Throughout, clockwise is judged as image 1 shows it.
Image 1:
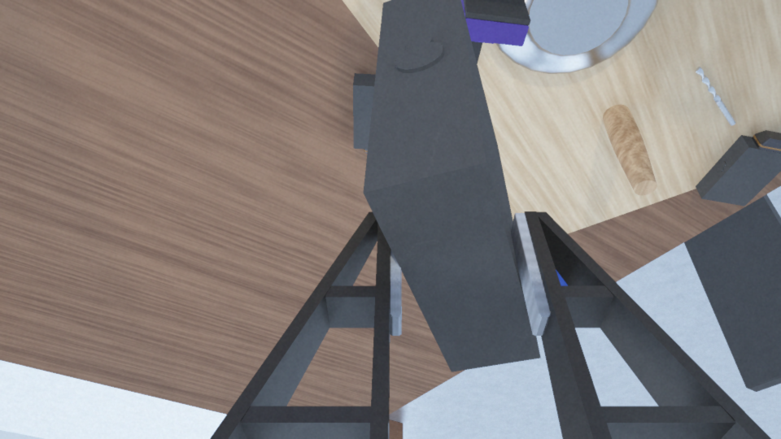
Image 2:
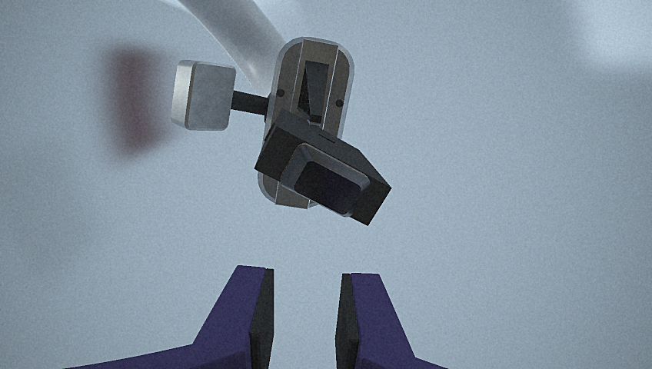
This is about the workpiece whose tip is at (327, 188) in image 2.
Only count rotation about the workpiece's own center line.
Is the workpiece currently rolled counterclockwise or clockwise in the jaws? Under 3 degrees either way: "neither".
counterclockwise
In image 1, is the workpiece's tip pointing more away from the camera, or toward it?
away
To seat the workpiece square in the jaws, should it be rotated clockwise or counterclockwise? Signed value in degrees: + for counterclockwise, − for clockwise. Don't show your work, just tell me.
-19
